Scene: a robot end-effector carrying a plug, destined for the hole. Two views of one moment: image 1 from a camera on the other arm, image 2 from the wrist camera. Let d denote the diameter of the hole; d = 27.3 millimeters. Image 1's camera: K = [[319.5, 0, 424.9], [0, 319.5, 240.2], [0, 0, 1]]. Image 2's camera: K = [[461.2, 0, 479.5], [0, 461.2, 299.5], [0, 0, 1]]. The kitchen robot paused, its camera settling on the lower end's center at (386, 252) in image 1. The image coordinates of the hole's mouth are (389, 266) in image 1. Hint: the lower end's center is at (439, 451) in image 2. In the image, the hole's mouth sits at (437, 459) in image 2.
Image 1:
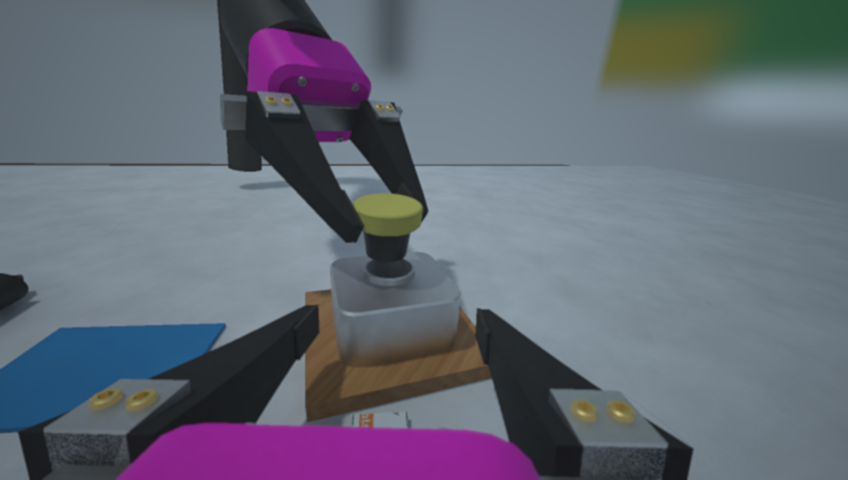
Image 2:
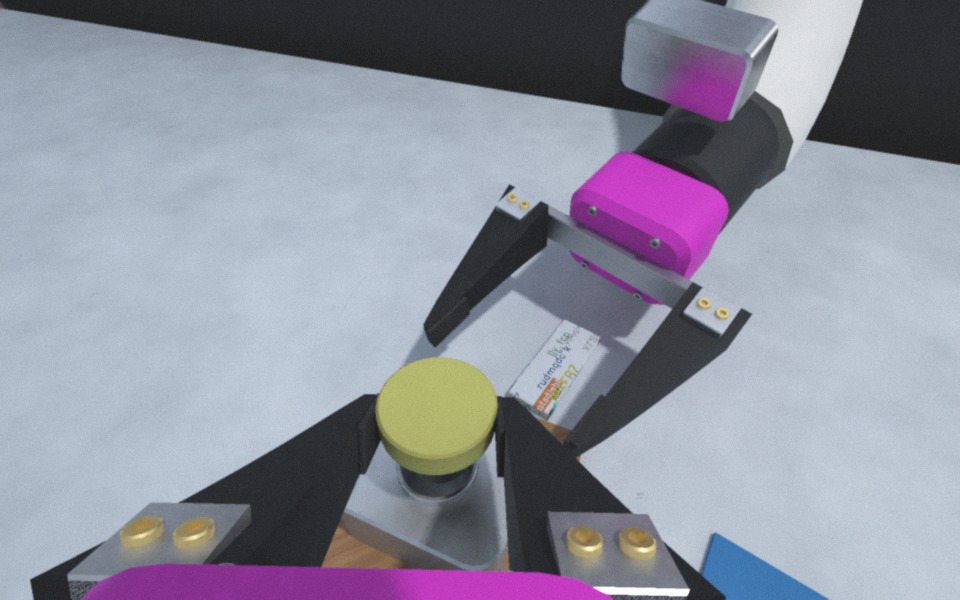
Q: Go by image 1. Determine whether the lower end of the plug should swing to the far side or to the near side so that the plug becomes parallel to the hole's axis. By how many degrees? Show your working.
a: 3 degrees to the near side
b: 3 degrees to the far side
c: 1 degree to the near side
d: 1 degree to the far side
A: If it were straight, the plug would be seen about 65° from end-on
It's seen about 62° from end-on
Its tail end leans 65 - 62 = 3° to the near side, so its lower end points to the far side
=> a

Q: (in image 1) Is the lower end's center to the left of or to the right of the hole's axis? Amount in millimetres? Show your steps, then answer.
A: Lower end at (386, 252), hole at (389, 266)
Gap along the axis ≈ 9.2 mm
Pushed straight in, it lands at (386, 266)
Its miss has a component of 3.3 px left
Scale that way ≈ 1.71 px/mm
Offset = 3.3 / 1.71 = 1.9 mm
=> 1.9 mm left

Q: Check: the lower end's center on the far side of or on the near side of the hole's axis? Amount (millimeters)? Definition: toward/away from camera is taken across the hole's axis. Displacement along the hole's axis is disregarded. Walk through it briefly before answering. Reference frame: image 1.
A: Image 1: lower end at (386, 252), hole at (389, 266)
Image 2: lower end at (439, 451), hole at (437, 459)
Let g be the gap along the axis, d the offset away from image 1's camera, and s the offset to the right in image 1
s ≈ -1.9 mm
In image 1 it looks 8.3 mm out along the axis: 0.89 g + 0.46 d = 8.3
In image 2 it looks 2.6 mm out along the axis: 0.44 g - 0.62 d + 0.65 s = 2.6
Solving: g = 9.2 mm, d = 0.3 mm
=> 0.3 mm to the far side
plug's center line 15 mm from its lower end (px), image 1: (387, 228)
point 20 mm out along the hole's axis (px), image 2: (433, 432)
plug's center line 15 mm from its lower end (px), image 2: (438, 427)
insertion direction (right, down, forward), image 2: [-0.01, 0.70, 0.71]
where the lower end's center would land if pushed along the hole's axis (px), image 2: (440, 463)

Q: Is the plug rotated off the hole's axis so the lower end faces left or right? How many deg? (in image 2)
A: 2 degrees left

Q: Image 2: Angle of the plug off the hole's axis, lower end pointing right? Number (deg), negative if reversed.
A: -2
